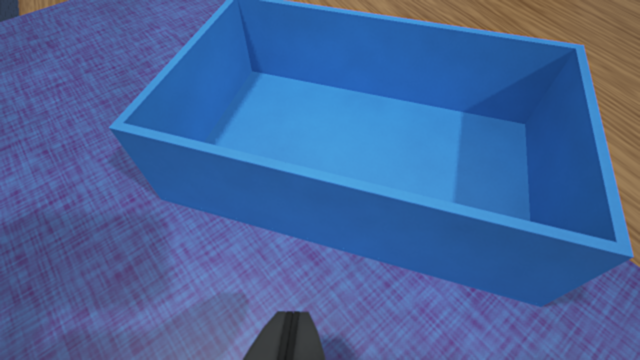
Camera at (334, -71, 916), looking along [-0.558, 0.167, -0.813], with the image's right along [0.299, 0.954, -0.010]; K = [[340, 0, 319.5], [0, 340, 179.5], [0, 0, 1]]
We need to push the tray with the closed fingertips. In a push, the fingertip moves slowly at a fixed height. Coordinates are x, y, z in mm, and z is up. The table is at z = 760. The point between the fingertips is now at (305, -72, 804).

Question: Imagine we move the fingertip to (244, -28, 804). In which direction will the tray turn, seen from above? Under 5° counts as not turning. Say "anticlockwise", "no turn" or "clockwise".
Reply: no turn

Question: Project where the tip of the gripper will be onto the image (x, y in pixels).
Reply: (355, 144)

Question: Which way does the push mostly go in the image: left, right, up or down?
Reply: up

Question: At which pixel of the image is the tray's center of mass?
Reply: (362, 136)

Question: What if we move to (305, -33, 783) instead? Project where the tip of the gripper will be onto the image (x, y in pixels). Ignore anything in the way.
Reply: (394, 299)

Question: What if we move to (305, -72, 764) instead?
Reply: (300, 342)

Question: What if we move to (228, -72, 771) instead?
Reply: (260, 185)

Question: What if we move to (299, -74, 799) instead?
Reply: (282, 305)

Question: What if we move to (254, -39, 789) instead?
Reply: (337, 188)

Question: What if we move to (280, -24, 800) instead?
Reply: (398, 217)
